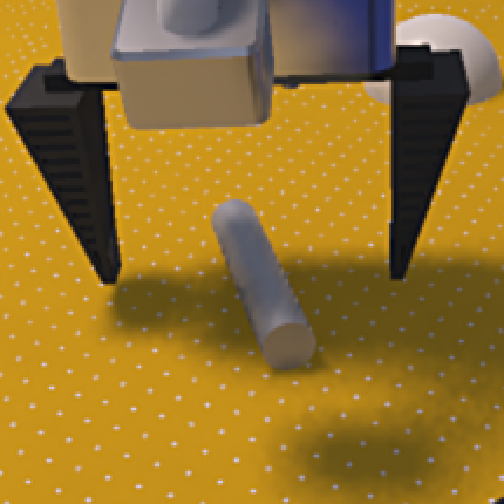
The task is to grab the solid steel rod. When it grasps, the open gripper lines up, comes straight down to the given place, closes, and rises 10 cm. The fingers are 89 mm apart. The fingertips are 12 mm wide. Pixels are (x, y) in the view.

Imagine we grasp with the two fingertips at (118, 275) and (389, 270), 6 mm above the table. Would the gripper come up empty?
No.
